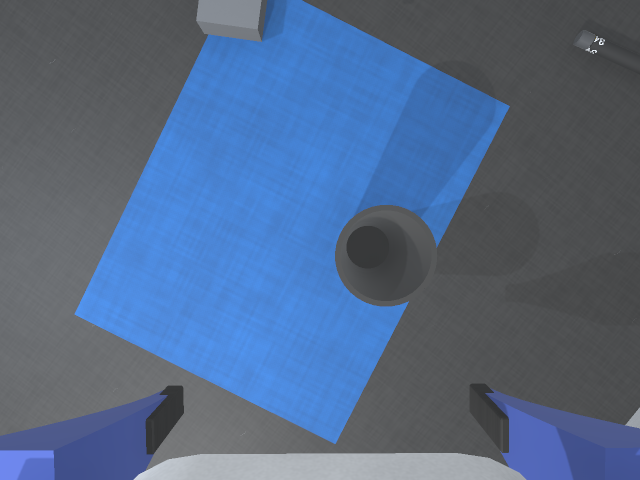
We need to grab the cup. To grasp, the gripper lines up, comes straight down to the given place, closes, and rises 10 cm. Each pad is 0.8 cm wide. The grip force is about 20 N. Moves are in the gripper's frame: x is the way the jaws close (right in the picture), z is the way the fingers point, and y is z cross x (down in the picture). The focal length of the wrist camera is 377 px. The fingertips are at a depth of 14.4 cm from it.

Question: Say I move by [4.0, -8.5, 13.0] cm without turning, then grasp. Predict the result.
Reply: A finger catches its edge, and pushes it aside.

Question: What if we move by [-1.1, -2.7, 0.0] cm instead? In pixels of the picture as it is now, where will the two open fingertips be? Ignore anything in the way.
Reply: [152, 329] and [439, 327]

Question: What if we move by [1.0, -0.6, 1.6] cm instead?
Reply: [220, 368] and [477, 367]
